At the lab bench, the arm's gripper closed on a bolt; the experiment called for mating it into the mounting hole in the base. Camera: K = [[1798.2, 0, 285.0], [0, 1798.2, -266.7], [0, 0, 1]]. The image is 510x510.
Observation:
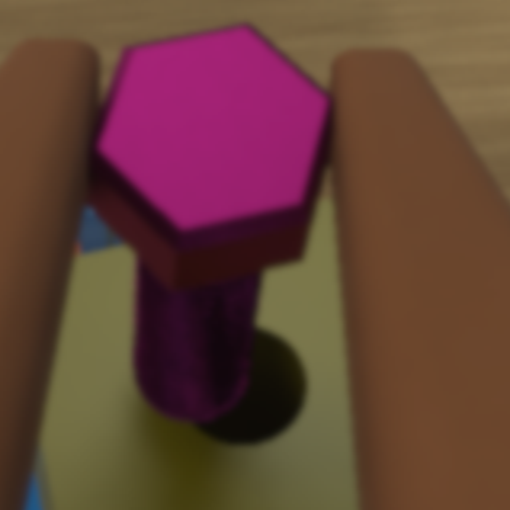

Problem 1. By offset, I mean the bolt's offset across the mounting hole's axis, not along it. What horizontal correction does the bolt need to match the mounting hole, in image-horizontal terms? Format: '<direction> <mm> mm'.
right 3.5 mm
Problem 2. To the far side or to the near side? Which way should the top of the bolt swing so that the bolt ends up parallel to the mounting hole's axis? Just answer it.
far side
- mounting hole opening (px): (242, 383)
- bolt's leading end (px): (190, 365)
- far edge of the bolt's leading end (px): (192, 310)
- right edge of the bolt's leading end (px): (248, 367)
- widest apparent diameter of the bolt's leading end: 116 px
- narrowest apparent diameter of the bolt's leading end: 112 px
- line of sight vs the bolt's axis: 23 deg
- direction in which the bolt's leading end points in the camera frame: [-0.08, 0.67, 0.74]
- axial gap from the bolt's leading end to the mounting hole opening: 2.0 mm
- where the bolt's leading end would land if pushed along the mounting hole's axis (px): (190, 381)
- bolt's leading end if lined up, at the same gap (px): (243, 368)
